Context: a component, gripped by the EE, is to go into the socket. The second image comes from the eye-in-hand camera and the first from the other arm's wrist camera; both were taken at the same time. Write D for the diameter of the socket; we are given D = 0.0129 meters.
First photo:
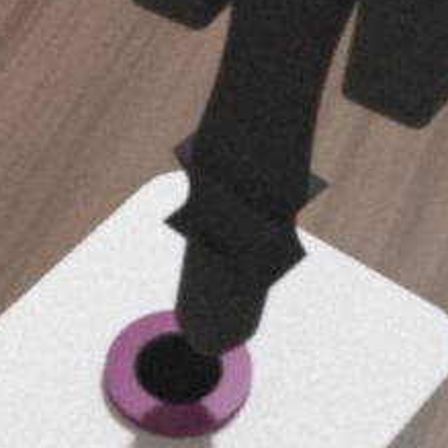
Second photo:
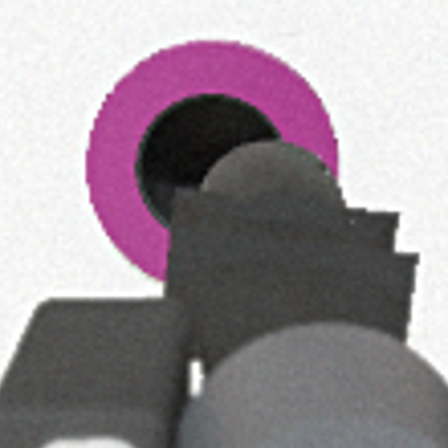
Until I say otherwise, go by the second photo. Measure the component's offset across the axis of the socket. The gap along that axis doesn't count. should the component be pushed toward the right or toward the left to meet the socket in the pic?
toward the left

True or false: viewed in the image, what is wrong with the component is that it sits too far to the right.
True

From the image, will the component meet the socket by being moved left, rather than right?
Yes

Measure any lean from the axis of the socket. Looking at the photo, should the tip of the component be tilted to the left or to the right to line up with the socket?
To the right.

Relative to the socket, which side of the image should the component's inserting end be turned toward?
Right
